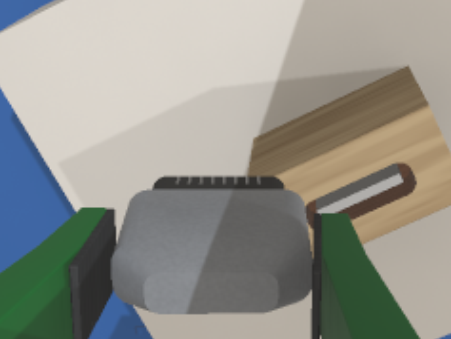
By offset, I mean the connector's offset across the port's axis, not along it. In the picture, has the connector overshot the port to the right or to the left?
It has overshot to the left.
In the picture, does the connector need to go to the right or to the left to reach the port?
It needs to go to the right.
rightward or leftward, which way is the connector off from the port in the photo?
leftward
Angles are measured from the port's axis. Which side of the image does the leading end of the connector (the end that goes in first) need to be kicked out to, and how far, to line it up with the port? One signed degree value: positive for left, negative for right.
-2.9°
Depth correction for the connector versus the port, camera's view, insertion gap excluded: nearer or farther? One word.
farther
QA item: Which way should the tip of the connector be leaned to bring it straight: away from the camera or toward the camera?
The tip should be leaned 1.8° away from the camera.
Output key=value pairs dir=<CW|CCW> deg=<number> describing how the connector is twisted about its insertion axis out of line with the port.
dir=CW deg=26.9
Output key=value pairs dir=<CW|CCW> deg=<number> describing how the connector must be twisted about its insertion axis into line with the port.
dir=CCW deg=26.9
